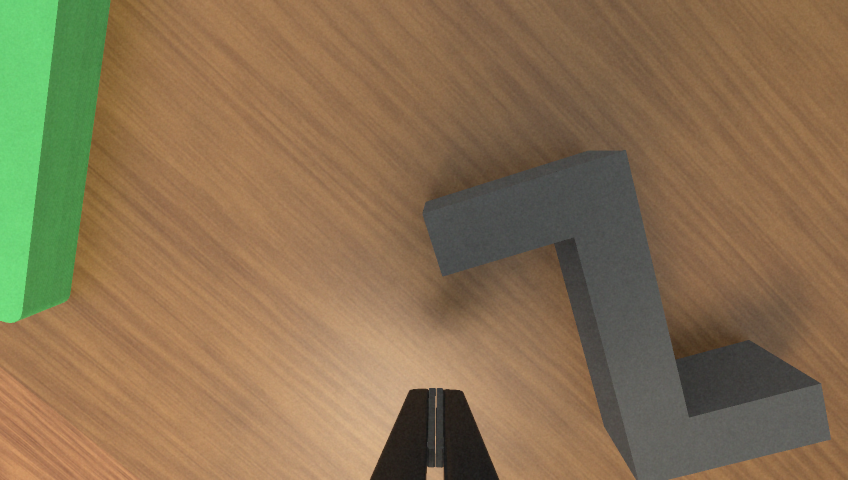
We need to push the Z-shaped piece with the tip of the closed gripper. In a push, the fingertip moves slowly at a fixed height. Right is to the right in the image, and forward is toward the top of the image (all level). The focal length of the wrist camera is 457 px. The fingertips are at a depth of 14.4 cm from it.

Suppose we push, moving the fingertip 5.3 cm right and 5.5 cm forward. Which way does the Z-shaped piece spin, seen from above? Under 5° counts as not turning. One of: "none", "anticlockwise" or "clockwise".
clockwise

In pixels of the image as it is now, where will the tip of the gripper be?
(619, 225)
